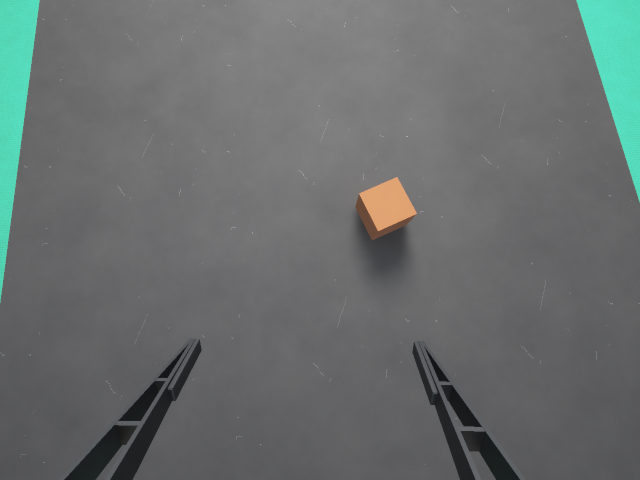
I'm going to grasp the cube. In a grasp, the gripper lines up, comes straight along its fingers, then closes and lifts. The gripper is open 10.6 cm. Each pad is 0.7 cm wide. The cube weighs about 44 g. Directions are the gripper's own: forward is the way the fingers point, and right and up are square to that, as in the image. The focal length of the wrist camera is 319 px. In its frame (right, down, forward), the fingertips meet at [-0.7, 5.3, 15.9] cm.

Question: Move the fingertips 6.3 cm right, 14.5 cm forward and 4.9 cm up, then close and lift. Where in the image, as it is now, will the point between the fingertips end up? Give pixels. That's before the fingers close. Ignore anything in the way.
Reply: [389, 183]

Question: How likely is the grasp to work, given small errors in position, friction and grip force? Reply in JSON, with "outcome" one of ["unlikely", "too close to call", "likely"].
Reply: {"outcome": "unlikely"}
